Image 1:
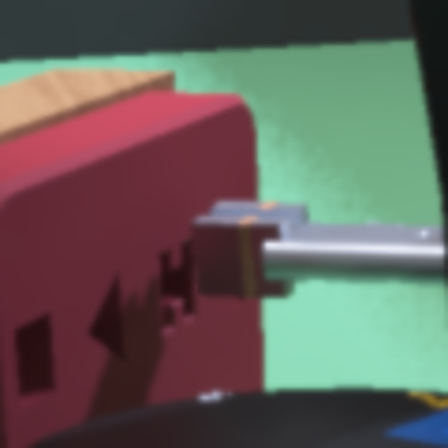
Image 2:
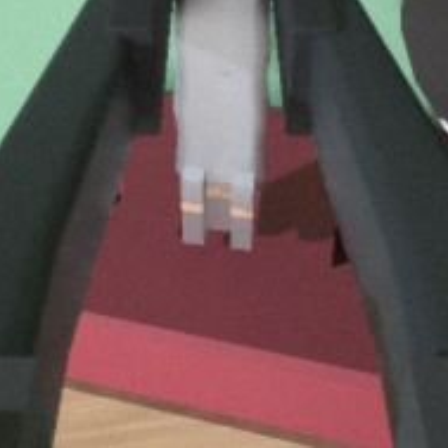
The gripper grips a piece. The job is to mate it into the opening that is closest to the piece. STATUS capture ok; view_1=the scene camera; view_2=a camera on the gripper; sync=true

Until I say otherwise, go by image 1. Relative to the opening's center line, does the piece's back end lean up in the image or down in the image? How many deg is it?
1 deg up
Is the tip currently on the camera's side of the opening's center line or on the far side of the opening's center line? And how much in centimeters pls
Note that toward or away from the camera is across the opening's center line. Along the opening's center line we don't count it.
0.36 cm to the camera's side
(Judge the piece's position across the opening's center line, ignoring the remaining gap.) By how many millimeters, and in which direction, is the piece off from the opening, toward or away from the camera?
3.6 mm toward the camera
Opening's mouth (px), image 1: (177,286)
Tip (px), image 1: (208,248)
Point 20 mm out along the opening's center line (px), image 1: (277,291)
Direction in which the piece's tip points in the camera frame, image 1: [-0.92, -0.11, 0.36]
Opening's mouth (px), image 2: (220,213)
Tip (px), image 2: (221,219)
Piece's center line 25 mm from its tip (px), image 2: (221,127)
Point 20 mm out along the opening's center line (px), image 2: (220,143)
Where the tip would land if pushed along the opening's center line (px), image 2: (221,244)
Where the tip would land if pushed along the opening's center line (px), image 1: (171,246)
